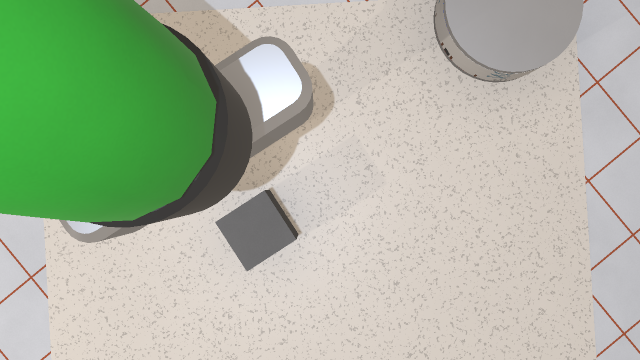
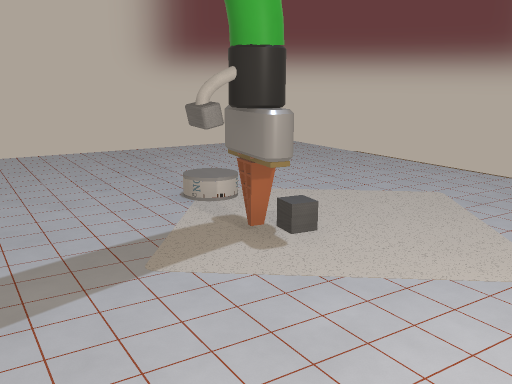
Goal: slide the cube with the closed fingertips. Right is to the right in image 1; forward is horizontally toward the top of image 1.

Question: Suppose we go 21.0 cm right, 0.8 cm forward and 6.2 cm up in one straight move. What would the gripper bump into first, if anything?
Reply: Nothing
